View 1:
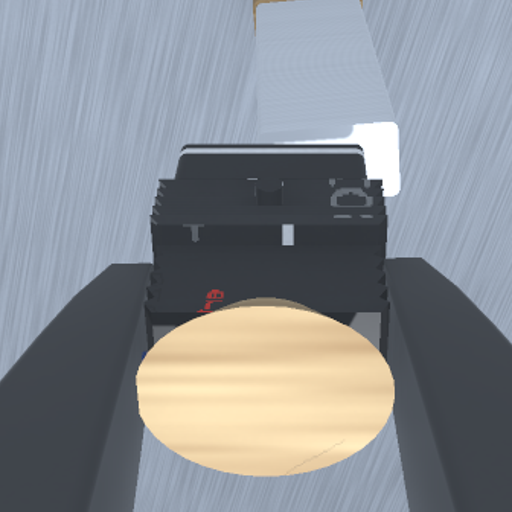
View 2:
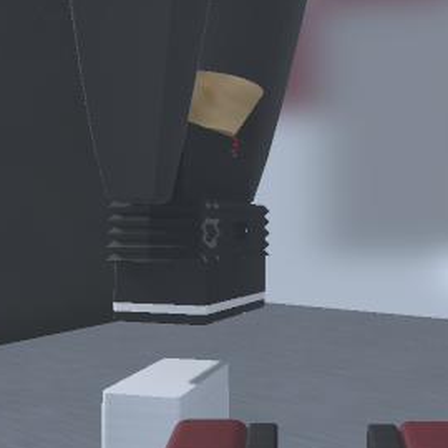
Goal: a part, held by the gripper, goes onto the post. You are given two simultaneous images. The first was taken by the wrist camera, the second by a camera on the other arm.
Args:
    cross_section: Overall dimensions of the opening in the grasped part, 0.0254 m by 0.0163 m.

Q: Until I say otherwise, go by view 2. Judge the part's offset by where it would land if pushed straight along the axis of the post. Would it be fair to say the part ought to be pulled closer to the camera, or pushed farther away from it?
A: pulled
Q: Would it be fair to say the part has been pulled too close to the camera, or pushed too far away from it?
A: pushed
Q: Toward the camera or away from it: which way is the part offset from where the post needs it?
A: Away
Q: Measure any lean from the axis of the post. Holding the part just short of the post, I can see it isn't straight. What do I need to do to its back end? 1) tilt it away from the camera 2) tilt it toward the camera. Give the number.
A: 2
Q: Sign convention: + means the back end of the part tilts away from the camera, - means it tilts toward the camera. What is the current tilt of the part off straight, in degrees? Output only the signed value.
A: +2
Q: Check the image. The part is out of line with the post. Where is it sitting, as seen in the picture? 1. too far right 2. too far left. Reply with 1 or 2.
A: 1
